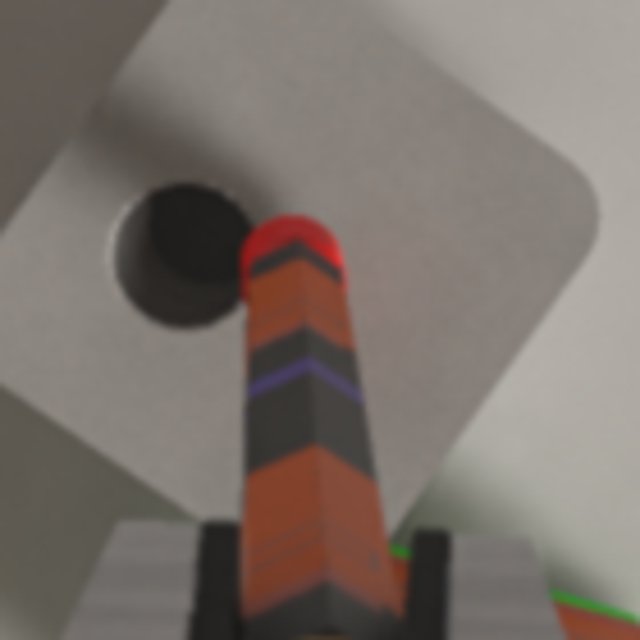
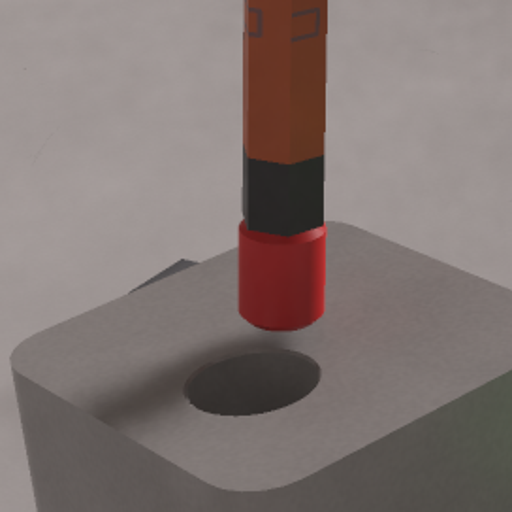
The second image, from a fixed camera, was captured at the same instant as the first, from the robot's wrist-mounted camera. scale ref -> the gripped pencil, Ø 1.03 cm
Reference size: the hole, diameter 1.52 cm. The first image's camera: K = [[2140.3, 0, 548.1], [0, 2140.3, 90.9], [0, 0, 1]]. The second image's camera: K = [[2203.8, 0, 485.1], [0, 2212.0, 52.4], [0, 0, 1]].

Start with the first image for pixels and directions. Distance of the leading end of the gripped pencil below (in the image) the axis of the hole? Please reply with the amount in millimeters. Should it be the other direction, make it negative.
0.4
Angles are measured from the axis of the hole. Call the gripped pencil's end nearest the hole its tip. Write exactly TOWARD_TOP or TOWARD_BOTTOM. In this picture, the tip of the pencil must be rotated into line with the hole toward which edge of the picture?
TOWARD_BOTTOM
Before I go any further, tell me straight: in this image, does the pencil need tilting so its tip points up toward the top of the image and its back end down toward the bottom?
No
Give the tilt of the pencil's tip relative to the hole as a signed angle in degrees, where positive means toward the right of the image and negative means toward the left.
-2°
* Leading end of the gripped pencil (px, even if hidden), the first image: [292, 261]
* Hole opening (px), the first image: [185, 255]
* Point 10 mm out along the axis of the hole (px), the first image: [177, 265]
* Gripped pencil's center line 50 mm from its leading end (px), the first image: [301, 398]
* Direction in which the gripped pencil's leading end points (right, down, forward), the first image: [-0.13, -0.14, 0.98]
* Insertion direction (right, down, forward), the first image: [-0.09, -0.02, 1.00]
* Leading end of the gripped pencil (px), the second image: [281, 316]
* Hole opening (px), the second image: [252, 381]
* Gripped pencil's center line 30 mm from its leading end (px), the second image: [284, 78]
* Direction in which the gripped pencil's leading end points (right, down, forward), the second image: [-0.04, 0.94, 0.33]
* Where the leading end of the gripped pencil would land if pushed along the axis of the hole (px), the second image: [283, 335]
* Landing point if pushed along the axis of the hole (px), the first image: [292, 258]
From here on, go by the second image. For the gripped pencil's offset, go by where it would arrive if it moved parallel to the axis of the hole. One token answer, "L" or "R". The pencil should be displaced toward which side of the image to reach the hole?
L
